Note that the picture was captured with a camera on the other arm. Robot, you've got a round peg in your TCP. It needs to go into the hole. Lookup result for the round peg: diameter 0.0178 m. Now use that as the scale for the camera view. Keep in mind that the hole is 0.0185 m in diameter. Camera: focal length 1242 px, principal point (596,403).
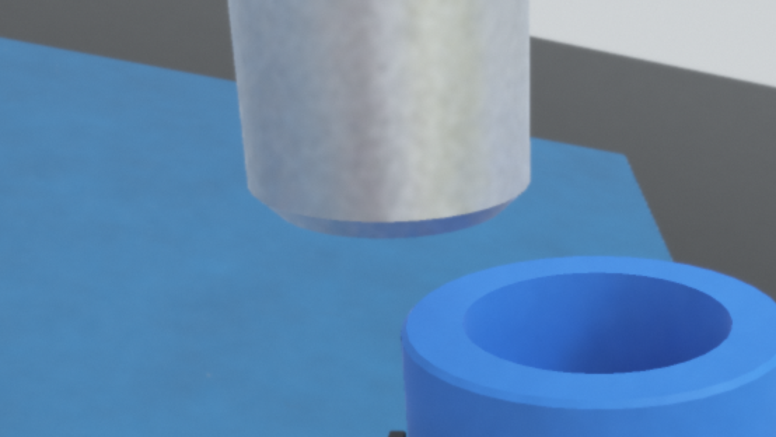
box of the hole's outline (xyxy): [462, 272, 732, 373]
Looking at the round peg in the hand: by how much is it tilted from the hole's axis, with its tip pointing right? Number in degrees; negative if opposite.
-1
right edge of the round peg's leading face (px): (506,200)
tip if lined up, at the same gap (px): (597,195)
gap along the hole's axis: 8.7 mm
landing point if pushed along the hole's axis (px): (401,325)
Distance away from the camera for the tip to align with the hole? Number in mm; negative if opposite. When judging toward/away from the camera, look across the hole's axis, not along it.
0.4
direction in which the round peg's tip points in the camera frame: [-0.02, 0.89, 0.45]
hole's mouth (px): (597,318)
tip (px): (392,201)
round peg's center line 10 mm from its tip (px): (383,43)
